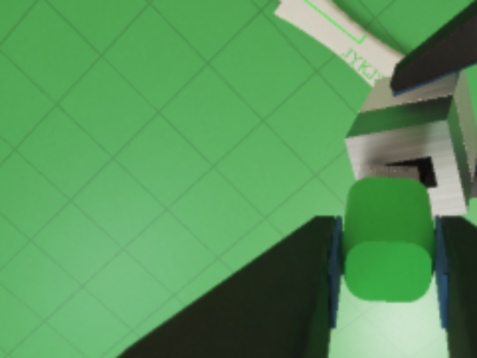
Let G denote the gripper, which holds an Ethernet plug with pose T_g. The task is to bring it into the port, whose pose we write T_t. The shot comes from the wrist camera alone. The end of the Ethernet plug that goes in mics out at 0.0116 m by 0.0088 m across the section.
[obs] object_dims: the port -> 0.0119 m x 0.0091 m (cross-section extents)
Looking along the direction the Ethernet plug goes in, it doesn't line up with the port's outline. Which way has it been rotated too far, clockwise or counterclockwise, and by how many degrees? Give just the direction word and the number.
clockwise 17

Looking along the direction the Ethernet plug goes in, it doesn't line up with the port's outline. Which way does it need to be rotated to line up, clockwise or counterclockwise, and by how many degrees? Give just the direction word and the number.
counterclockwise 17

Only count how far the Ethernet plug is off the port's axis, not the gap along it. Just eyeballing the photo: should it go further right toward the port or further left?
It should go further right.

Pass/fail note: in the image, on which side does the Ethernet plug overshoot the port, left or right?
Left

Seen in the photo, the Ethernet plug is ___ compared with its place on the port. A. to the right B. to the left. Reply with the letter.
B

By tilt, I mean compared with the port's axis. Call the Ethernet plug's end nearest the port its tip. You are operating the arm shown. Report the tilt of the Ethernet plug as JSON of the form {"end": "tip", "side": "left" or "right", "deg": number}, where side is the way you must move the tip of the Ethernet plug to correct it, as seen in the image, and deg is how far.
{"end": "tip", "side": "right", "deg": 7}

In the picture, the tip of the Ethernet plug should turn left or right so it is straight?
right

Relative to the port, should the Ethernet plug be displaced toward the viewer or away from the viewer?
Toward the viewer

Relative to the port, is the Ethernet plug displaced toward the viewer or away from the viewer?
Away from the viewer

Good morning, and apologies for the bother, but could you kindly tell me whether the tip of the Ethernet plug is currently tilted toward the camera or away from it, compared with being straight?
Away

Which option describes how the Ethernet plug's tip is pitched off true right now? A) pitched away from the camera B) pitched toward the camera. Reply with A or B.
A

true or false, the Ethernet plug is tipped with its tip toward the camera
false
